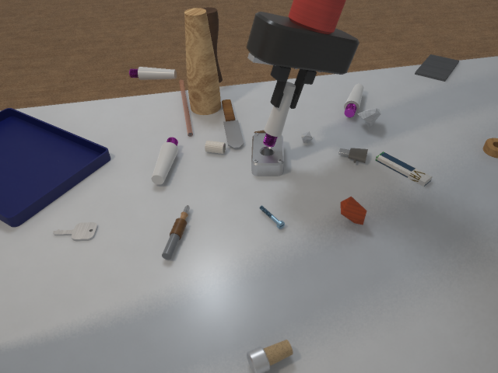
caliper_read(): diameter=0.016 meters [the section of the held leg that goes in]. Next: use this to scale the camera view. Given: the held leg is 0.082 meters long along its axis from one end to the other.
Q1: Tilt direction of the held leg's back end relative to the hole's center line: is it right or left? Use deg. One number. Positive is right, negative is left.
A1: 17
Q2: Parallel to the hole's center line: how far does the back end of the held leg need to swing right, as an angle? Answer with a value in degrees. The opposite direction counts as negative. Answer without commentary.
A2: -17
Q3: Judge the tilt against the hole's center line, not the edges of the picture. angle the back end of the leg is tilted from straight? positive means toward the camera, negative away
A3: -10°
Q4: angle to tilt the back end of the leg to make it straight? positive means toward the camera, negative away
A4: +10°
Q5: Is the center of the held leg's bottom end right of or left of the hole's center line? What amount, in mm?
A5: Right, 1.7 mm
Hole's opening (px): x=267, y=151
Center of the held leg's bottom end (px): x=268, y=144
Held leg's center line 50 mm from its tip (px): x=280, y=108
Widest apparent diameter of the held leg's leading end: 11 px
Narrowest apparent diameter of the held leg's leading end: 5 px
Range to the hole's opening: 53.1 cm
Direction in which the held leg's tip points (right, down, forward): [-0.28, 0.82, 0.51]
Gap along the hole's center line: 11.7 mm
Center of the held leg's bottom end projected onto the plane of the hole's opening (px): x=268, y=151
